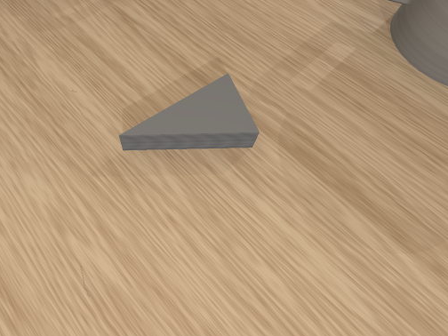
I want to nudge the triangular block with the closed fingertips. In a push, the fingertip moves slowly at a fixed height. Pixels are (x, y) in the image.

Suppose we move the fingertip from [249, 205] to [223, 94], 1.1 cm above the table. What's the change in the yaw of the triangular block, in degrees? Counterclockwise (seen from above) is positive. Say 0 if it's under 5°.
58

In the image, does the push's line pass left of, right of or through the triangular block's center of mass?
Right of it

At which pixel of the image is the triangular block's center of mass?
[201, 120]

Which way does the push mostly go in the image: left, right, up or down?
up
